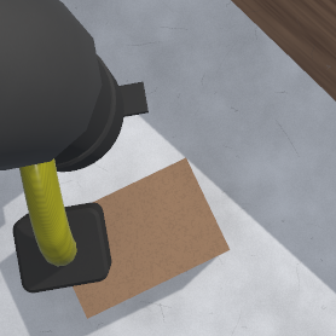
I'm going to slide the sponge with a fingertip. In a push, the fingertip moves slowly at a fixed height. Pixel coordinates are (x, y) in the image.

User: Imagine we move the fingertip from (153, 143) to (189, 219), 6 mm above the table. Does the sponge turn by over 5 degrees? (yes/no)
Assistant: yes
